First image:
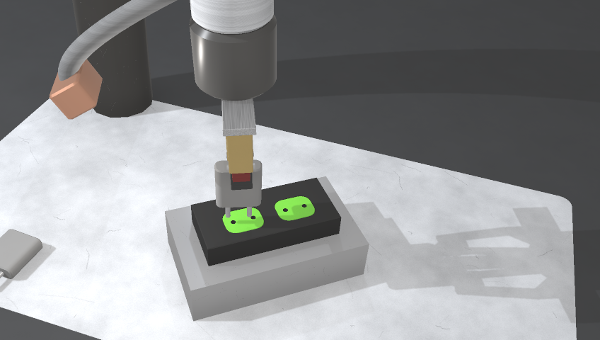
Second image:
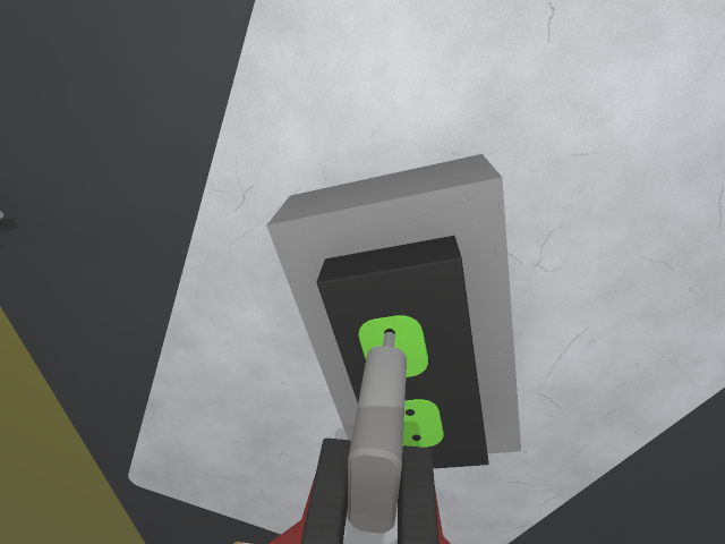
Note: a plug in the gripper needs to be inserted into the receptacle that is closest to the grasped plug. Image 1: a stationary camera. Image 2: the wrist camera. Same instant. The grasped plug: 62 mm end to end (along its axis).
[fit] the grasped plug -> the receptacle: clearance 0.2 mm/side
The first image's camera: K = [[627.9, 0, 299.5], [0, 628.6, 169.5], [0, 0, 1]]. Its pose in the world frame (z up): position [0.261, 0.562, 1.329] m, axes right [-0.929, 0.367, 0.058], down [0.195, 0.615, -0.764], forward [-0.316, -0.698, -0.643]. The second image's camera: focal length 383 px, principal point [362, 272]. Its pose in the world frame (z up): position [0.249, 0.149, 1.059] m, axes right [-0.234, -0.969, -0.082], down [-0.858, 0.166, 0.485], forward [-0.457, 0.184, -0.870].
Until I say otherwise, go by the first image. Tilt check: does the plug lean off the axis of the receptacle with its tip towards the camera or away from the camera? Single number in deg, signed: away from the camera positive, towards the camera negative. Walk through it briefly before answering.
If it were straight, the plug would be seen about 46° from end-on
It's seen about 43° from end-on
Its tail end leans 46 - 43 = 3° towards the camera, so its tip points away from the camera
=> 3
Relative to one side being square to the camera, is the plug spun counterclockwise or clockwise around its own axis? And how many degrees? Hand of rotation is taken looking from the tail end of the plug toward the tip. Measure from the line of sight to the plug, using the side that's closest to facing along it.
Counterclockwise, 2°
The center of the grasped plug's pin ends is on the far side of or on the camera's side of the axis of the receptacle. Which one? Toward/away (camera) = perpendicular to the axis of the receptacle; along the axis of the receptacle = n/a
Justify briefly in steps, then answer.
The first image: tip at [238, 216], receptacle at [243, 219]
The second image: tip at [388, 352], receptacle at [393, 349]
Let g be the gap along the axis, d the offset away from the first image's camera, and s the offset to the right in the first image
s ≈ -4.2 mm
In the first image it looks 3.3 mm out along the axis: 0.71 g + 0.7 d = 3.3
In the second image it looks -2.3 mm across the axis (right is positive): 1.0 d - 0.09 s = -2.3
Solving: g = 7.3 mm, d = -2.7 mm
=> Camera's side
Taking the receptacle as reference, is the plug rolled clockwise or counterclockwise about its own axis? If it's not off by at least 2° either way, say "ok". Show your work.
Across its tip, its midline runs from [225, 216] to [251, 215]
Matched to the receptacle, that would run from [226, 219] to [250, 213]
So it's rolled about 15° clockwise
=> Clockwise
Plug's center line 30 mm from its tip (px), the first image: [238, 192]
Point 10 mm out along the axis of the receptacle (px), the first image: [243, 211]
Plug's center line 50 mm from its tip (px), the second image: [376, 458]
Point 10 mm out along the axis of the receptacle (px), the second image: [393, 365]
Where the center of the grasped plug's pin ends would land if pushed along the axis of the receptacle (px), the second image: [388, 341]
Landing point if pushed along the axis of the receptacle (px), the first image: [238, 221]
